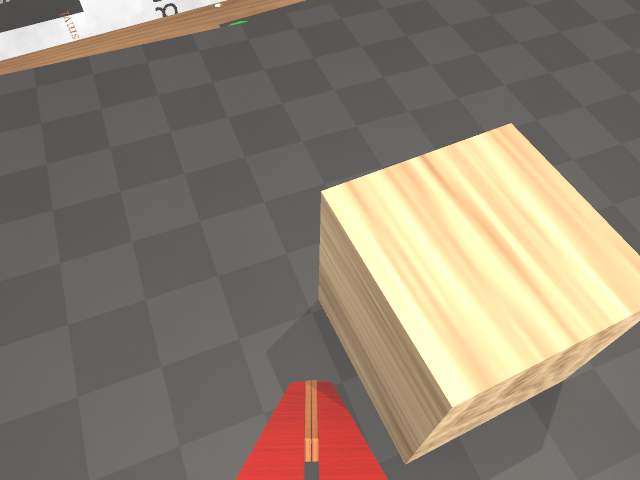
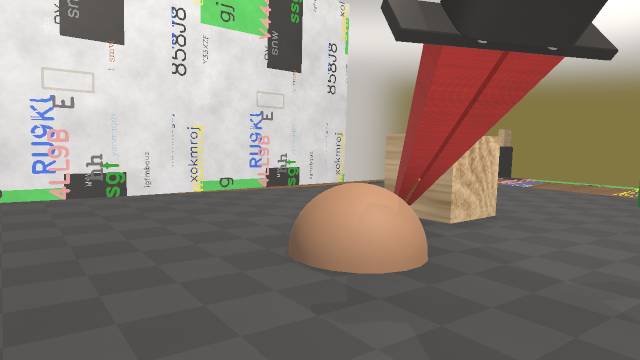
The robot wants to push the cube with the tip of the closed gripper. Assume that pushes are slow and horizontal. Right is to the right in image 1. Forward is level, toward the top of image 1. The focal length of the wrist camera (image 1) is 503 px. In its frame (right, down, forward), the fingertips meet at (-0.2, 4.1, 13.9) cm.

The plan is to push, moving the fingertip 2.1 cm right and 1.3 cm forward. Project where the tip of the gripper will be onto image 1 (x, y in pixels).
(382, 346)

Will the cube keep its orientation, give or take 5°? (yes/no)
yes
